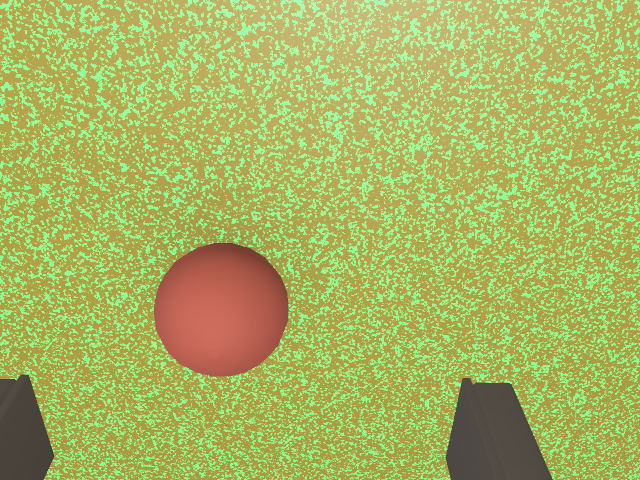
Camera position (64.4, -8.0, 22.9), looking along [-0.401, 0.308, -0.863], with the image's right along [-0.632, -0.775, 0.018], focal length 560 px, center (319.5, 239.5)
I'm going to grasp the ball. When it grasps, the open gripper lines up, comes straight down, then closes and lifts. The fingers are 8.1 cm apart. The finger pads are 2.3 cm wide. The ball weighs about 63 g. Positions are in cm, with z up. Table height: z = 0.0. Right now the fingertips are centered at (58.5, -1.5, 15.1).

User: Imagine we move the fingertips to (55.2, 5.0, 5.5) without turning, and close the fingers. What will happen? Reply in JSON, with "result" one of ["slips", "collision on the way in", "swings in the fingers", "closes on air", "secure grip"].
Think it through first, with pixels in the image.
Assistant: Open fingertips: (108, 350) and (309, 352)
Their height above the table: 5.5 cm
Way in: clear.
The fingers overlap it by 0.3 cm from their tips.
They meet a corner or a slope.
That's too steep for friction to hold.
Answer: {"result": "slips"}

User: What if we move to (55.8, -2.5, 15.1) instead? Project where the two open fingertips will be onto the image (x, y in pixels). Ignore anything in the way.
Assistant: (177, 465) and (557, 467)

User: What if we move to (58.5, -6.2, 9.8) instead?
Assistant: (245, 168) and (562, 174)

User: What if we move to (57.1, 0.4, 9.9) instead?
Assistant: (115, 336) and (387, 338)

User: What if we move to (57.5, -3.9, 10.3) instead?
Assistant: (207, 255) and (510, 259)

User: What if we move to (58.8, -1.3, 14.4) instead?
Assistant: (39, 388) and (429, 391)
